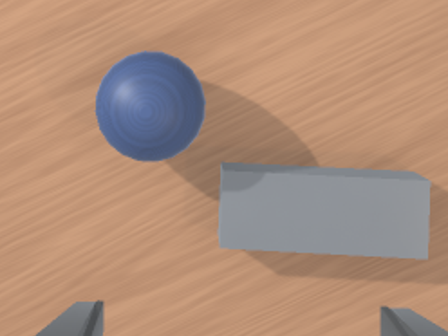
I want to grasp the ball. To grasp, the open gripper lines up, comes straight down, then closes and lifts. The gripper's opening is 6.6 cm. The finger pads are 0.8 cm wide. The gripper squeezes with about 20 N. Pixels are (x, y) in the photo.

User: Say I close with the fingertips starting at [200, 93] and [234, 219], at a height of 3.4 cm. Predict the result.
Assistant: A finger hits the ball on the way in.
